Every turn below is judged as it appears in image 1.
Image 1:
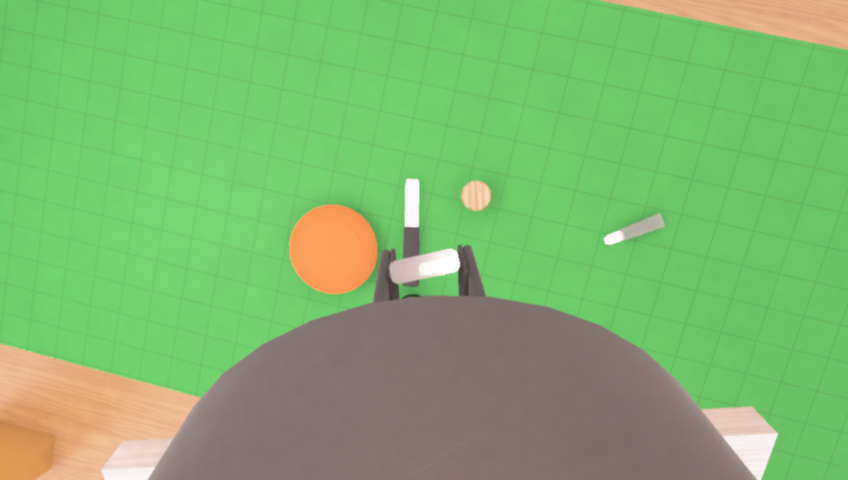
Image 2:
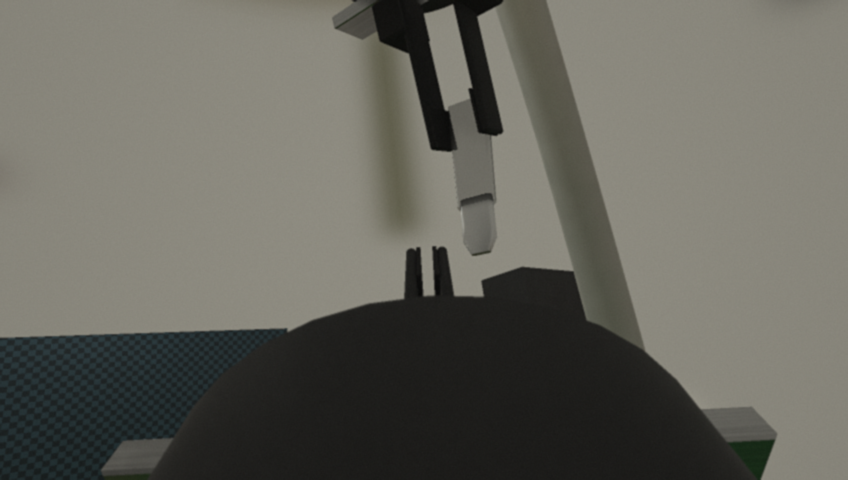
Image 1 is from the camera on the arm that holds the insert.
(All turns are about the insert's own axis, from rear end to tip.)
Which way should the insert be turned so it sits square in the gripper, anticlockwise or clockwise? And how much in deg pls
9 deg clockwise
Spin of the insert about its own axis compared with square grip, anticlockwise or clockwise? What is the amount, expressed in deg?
9 deg anticlockwise
